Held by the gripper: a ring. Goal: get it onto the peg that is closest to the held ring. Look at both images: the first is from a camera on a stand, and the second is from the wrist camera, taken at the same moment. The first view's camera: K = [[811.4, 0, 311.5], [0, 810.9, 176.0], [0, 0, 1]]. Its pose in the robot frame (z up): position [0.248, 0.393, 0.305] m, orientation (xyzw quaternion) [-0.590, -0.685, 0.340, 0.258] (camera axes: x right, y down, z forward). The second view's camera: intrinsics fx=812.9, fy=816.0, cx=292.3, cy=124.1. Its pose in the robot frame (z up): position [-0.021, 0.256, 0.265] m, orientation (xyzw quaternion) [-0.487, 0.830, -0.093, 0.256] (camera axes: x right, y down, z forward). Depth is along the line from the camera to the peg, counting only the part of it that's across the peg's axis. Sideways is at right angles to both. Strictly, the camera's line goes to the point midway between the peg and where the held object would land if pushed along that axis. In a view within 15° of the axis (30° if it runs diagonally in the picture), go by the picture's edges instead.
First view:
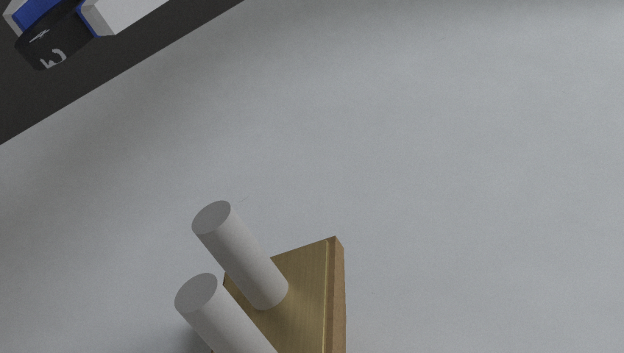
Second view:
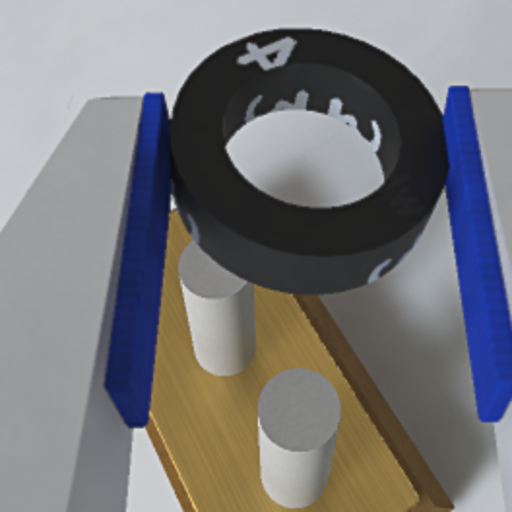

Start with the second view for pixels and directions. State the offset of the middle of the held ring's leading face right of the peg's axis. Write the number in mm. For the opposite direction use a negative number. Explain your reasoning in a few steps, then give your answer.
Leading end at (302, 175), peg at (299, 408)
Gap along the axis ≈ 89.0 mm
Pushed straight on, it lands at (291, 408)
Its miss has a component of 7.6 px left
Scale that way ≈ 4.61 px/mm
Offset = 7.6 / 4.61 = 1.6 mm
Answer: -1.6

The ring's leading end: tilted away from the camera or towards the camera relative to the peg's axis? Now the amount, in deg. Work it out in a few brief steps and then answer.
Leading end at (302, 175)
10 mm back along its center line: (312, 129)
If it were straight, that would be at (304, 128)
The difference has a component of 0.1 px towards the camera
At about 6.58 px/mm, that's 0.1 / 6.58 = 0.0 mm
Its rear end leans asin(0.0 / 10) = 0° that way
Answer: 0°

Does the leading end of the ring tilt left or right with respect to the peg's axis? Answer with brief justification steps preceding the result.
Leading end at (302, 175)
10 mm back along its center line: (312, 129)
If it were straight, that would be at (304, 128)
The difference has a component of 8.0 px right
At about 8.28 px/mm, that's 8.0 / 8.28 = 1.0 mm
Its rear end leans asin(1.0 / 10) = 6° that way, so its leading end points left
Answer: Left
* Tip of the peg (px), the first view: (211, 217)
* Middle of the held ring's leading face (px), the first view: (75, 38)
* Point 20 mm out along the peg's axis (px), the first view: (183, 181)
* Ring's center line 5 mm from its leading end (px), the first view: (65, 26)
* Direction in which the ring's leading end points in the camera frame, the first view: [0.52, 0.71, 0.49]
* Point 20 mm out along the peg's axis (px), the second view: (301, 374)
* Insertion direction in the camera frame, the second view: [-0.02, 0.61, 0.79]
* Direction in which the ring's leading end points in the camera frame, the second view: [-0.11, 0.60, 0.79]
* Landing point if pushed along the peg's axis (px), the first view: (213, 217)
